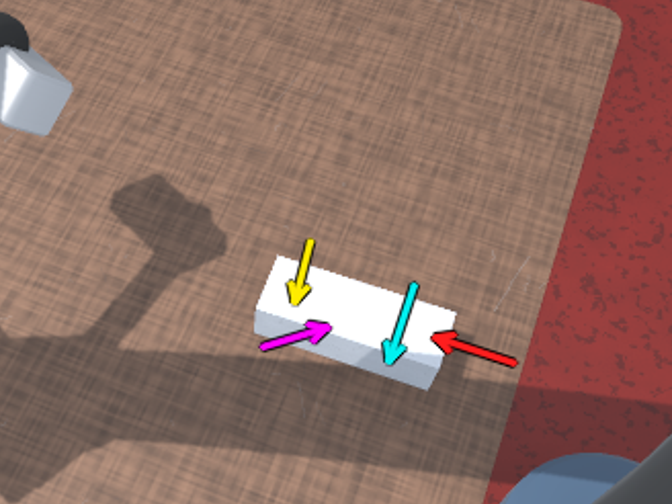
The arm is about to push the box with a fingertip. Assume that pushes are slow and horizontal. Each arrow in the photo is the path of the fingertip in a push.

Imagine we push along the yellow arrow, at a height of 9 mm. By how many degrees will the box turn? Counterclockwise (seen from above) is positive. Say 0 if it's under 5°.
24

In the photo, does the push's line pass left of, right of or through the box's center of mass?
Left of it

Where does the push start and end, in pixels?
From [310, 241] to [294, 301]
